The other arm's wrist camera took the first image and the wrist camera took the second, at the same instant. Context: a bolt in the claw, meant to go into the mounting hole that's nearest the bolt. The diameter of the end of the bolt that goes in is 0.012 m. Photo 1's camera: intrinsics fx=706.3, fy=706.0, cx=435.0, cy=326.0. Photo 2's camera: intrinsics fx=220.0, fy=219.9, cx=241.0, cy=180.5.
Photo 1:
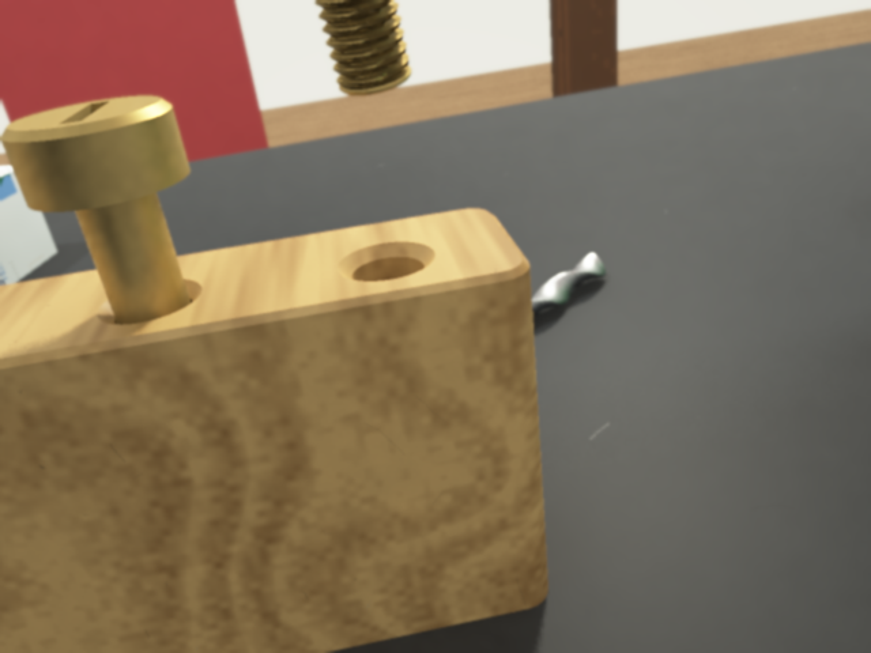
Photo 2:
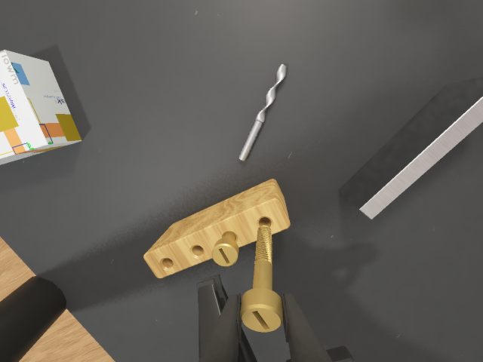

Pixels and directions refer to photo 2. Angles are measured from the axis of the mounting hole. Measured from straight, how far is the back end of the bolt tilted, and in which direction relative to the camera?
11°, away from the camera
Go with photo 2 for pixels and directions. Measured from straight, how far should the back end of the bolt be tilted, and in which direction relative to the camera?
11°, toward the camera
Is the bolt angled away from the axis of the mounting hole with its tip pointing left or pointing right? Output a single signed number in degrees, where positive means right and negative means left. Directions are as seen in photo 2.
+1
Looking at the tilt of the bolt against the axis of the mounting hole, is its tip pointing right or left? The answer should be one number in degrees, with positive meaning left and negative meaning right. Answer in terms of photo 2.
-1
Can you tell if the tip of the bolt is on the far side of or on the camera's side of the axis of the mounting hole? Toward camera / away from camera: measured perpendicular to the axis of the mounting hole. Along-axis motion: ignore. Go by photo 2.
camera's side
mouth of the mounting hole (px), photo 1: [386, 260]
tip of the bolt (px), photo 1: [375, 81]
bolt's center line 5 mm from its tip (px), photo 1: [367, 49]
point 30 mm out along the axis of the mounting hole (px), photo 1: [355, 69]
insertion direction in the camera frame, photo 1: [0.12, 0.88, 0.47]
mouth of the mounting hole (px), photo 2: [265, 224]
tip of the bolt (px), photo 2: [264, 230]
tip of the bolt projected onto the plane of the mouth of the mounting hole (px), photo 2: [264, 217]
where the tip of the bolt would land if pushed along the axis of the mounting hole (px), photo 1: [400, 243]
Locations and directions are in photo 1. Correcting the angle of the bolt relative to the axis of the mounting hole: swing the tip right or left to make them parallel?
left
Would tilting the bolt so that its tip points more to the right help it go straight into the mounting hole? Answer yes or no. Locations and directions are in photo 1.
no
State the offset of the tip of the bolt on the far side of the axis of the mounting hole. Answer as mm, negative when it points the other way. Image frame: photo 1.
+6.7
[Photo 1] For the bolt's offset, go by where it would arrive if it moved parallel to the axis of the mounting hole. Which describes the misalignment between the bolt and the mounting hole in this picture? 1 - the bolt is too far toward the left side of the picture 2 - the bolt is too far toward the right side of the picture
2
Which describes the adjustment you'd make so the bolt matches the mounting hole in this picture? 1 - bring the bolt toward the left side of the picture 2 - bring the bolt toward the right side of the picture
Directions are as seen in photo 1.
1
